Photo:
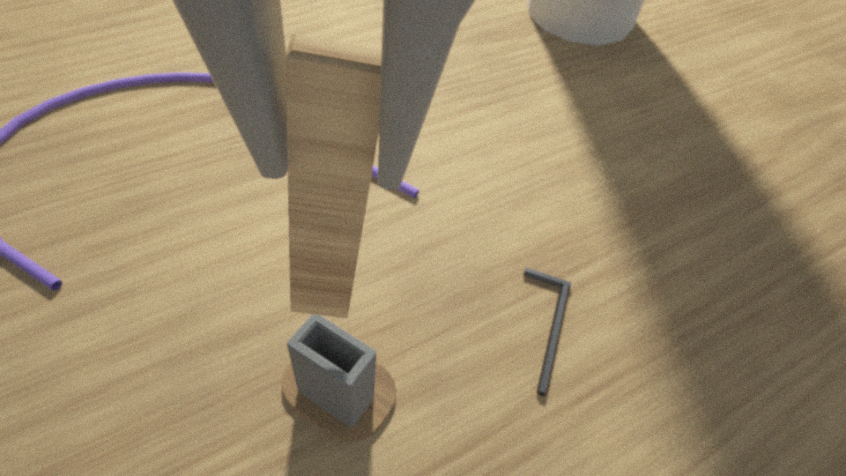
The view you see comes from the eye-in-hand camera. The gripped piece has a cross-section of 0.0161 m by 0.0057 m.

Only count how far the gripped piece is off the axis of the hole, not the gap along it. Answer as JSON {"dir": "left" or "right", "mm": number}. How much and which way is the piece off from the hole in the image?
{"dir": "left", "mm": 2}
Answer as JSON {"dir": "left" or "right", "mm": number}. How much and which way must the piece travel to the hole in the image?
{"dir": "right", "mm": 2}
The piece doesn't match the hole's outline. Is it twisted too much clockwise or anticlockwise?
anticlockwise
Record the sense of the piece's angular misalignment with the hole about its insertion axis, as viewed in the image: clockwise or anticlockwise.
anticlockwise
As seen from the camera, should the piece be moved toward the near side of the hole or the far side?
near
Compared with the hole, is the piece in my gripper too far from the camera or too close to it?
It's too far from the camera.
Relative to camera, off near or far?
Far
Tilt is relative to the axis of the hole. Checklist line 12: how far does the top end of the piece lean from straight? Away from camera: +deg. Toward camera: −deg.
-3°
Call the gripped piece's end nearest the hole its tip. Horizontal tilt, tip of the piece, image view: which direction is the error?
Left
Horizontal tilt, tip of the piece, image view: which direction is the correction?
Right
